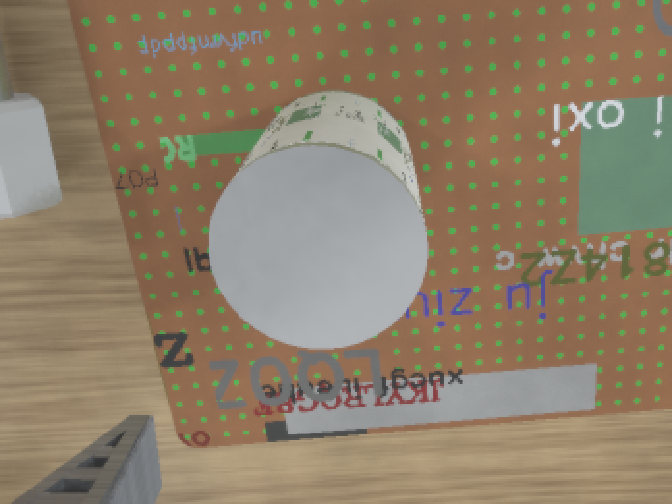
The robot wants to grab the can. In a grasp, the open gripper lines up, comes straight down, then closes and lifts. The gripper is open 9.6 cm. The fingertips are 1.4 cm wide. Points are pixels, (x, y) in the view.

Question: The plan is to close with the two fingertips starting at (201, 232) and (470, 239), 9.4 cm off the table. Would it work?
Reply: Yes
